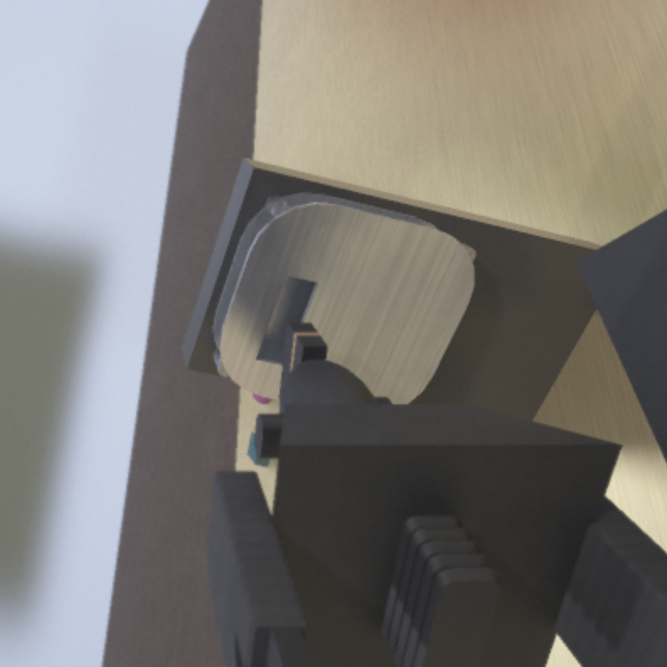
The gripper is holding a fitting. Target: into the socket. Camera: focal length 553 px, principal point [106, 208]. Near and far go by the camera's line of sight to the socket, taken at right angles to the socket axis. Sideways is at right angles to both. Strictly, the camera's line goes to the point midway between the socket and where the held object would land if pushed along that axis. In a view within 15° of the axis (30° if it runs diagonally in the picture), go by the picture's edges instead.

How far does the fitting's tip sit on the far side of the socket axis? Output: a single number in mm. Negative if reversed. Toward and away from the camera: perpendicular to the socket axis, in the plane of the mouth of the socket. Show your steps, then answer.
Tip at [293, 360], socket at [286, 322]
Gap along the axis ≈ 10.9 mm
Pushed straight in, it lands at [281, 338]
Its miss has a component of 12.3 px away from the camera
Scale that way ≈ 3.09 px/mm
Offset = 12.3 / 3.09 = 4.0 mm
So: 4.0
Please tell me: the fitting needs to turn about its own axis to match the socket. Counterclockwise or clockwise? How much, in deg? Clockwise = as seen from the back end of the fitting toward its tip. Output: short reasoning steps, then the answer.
Across its tip, its midline runs from [283, 360] to [304, 360]
Matched to the socket, that would run from [283, 358] to [303, 362]
So it's rolled about 14° counterclockwise
So: 14 degrees clockwise
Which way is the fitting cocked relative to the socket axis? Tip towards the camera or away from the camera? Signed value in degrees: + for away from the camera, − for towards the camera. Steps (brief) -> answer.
Tip at [293, 360]
50 mm back along its center line: [383, 518]
If it were straight, that would be at [383, 518]
The difference has a component of 0.0 px towards the camera
At about 4.32 px/mm, that's 0.0 / 4.32 = 0.0 mm
Its back end leans asin(0.0 / 50) = 0° that way
So: 0
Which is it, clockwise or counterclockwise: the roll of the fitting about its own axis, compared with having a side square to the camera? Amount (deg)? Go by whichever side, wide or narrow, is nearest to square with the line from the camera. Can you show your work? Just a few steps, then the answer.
Across its tip, its midline runs from [283, 360] to [304, 360]
Square to the camera, that would run from [283, 365] to [303, 355]
So it's rolled about 31° clockwise
So: 31 degrees clockwise
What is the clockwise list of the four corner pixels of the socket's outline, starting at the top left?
[287, 275], [318, 282], [285, 366], [255, 359]
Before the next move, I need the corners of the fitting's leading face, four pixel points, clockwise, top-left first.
[287, 322], [308, 322], [299, 396], [278, 396]
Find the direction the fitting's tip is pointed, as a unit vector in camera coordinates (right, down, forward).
[0.00, -0.31, 0.95]
